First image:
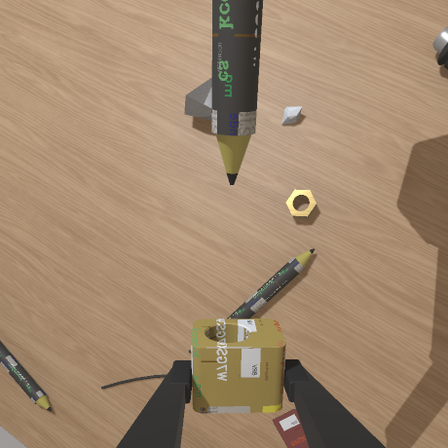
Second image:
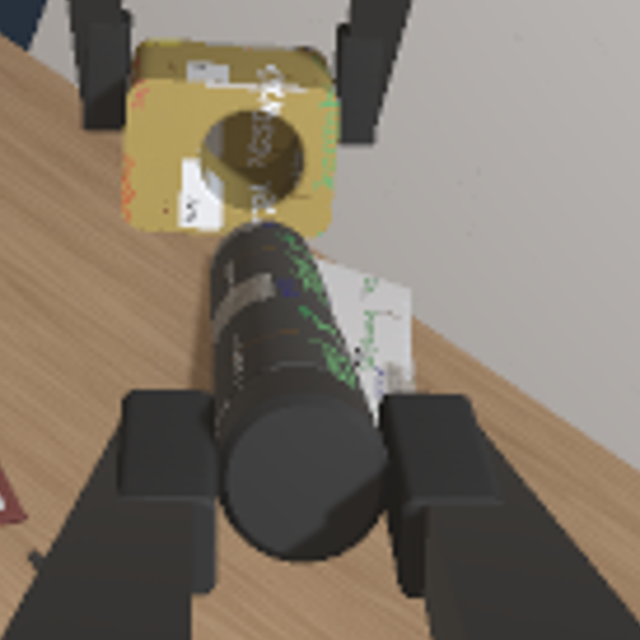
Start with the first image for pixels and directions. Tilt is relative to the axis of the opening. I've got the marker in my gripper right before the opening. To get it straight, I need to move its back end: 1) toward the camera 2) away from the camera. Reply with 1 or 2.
2
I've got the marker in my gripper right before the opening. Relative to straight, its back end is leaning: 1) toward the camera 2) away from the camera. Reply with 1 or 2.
1
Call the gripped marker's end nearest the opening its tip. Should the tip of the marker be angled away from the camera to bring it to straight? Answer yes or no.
no
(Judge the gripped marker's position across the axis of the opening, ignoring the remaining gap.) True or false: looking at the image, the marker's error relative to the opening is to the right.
True
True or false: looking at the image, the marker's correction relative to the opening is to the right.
False
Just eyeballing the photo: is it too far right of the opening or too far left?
It's too far right.
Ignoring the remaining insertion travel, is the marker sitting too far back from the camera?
No.
